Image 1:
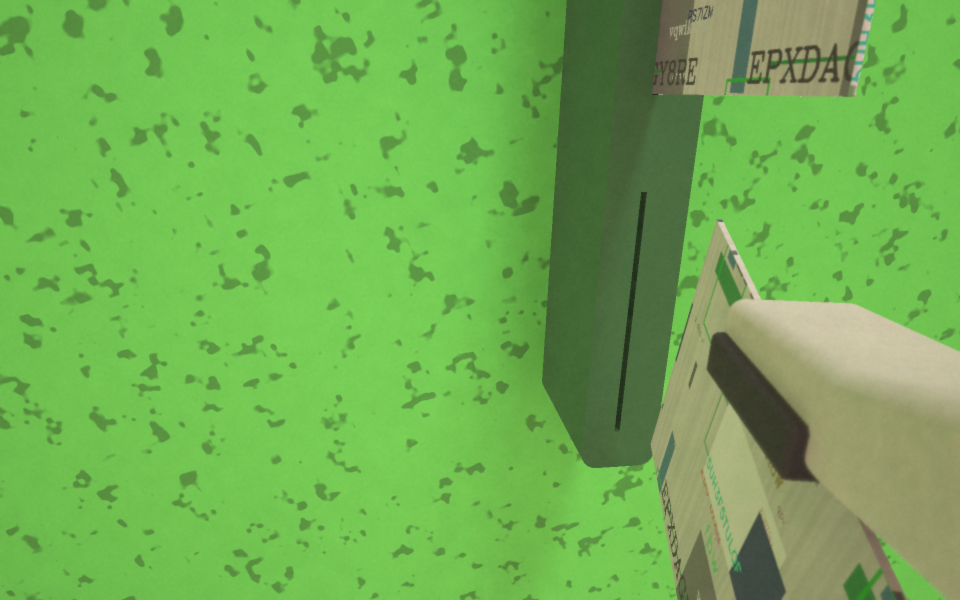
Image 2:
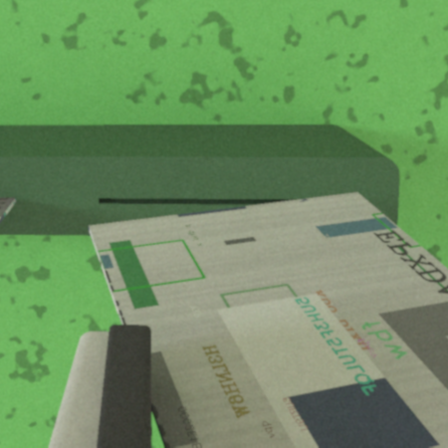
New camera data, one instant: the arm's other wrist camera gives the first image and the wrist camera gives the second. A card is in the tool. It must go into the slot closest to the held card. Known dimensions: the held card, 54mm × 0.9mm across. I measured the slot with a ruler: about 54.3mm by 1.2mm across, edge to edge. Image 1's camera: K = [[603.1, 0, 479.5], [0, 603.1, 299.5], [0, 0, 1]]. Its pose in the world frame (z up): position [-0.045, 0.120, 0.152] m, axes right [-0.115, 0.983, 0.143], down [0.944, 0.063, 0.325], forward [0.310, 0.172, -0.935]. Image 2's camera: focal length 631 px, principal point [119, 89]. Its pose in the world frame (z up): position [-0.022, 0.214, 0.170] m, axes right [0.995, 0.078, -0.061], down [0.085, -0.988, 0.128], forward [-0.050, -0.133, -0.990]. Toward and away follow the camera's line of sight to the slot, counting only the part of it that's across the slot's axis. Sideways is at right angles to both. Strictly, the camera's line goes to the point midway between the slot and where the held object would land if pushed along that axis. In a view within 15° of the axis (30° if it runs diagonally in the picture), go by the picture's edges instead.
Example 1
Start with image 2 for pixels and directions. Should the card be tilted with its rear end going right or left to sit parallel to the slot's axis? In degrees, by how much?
11 degrees left

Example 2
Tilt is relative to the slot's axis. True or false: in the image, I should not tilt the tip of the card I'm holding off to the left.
True

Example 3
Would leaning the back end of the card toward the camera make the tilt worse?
No

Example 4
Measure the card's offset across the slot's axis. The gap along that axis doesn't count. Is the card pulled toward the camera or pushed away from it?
pulled

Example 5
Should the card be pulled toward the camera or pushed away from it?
pushed

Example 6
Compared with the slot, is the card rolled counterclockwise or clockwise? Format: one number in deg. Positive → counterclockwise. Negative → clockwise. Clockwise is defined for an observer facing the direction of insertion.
0
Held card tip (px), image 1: [681, 346]
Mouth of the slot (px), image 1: [629, 319]
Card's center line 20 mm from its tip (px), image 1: [702, 426]
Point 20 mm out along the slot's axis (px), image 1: [670, 359]
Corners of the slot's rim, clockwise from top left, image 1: [640, 197], [646, 197], [620, 427], [614, 427]
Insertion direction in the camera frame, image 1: [-0.14, -0.32, 0.93]
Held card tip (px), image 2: [229, 209]
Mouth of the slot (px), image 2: [224, 201]
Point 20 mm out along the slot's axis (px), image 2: [235, 234]
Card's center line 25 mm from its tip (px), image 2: [293, 293]
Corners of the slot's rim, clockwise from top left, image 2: [103, 198], [347, 199], [347, 205], [103, 203]
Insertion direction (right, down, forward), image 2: [0.06, -0.13, 0.99]
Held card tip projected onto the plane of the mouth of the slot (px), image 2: [220, 185]
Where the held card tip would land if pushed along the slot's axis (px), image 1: [646, 316]

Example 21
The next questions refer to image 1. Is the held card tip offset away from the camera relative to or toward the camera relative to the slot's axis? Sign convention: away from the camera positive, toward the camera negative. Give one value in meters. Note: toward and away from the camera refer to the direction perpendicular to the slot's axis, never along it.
+0.0022

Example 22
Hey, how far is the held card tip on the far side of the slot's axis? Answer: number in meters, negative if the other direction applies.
+0.0022
